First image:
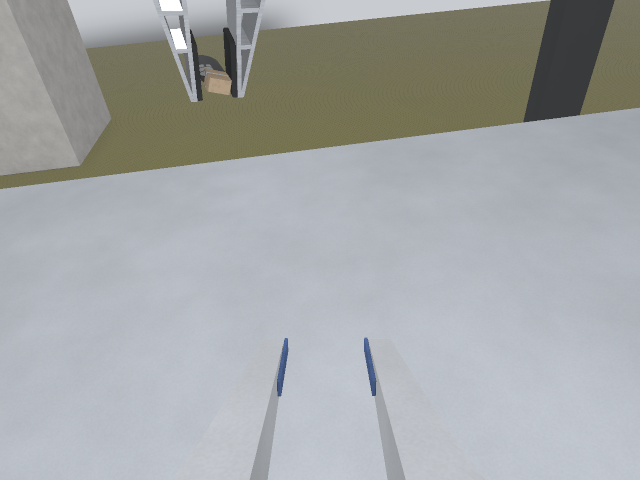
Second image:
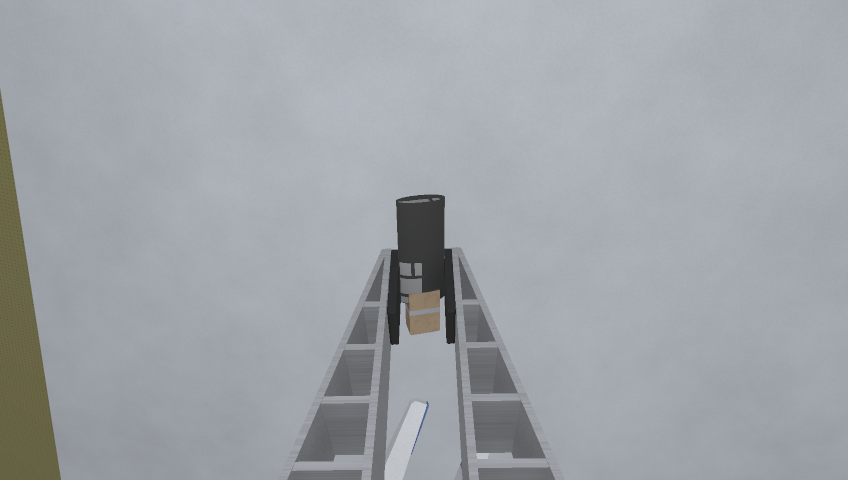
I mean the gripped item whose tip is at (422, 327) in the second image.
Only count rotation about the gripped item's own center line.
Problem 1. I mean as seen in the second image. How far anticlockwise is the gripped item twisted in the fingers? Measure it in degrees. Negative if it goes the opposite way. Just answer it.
14.5
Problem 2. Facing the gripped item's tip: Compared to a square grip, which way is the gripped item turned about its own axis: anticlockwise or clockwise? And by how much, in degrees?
14.5° clockwise
